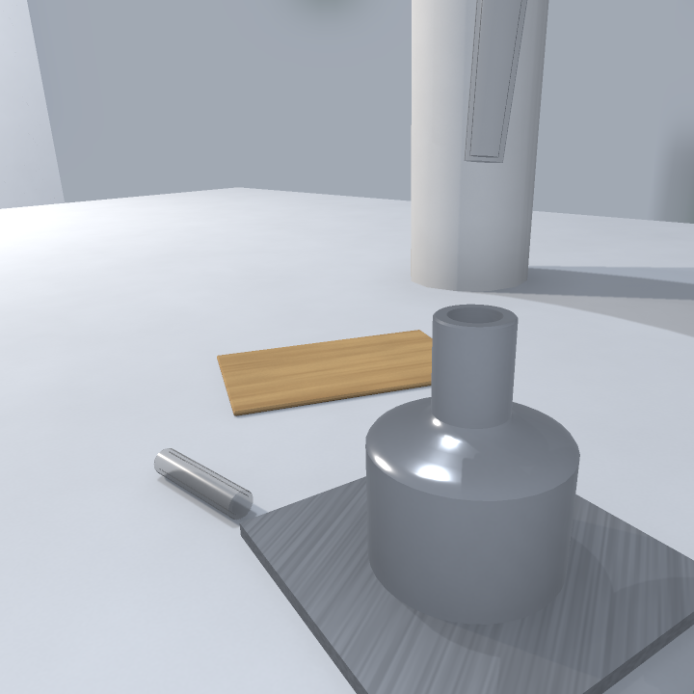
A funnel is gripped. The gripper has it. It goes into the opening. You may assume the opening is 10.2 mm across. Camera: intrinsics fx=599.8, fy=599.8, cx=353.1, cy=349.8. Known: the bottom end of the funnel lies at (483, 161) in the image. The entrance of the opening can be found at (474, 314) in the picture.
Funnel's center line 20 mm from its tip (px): (499, 22)
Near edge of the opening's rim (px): (474, 323)
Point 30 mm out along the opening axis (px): (482, 140)
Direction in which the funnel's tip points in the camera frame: [-0.06, 0.96, 0.27]
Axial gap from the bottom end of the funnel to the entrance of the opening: 26.8 mm
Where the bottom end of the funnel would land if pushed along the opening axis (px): (476, 322)
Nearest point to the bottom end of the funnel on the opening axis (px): (481, 160)
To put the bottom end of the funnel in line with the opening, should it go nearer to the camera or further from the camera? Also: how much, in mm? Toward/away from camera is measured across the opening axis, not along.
Further, 4.6 mm
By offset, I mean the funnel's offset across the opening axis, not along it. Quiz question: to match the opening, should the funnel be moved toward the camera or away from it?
Away from it
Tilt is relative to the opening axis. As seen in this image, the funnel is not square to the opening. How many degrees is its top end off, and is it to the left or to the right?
4 degrees, to the right
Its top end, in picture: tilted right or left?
right
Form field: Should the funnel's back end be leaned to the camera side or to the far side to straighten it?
The back end should be leaned 5° to the camera side.
